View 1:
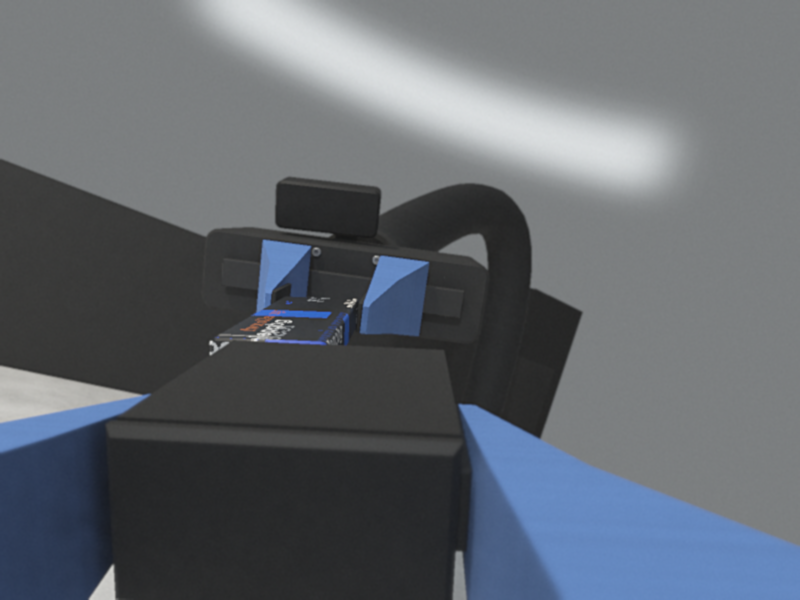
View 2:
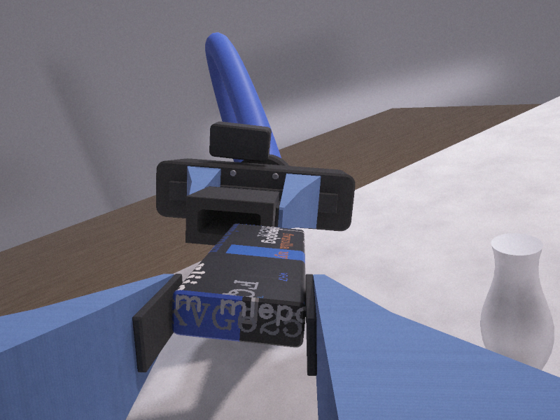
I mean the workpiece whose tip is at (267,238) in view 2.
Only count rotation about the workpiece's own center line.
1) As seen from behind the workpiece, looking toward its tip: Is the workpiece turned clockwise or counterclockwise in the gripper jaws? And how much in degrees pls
Clockwise, 6°
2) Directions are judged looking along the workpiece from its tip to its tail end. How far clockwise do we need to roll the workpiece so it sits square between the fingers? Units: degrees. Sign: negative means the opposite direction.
+6
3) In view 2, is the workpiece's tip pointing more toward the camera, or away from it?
Away
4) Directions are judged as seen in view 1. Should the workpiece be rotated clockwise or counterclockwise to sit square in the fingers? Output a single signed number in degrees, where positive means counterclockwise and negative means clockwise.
-6
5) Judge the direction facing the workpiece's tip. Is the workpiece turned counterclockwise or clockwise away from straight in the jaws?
Counterclockwise
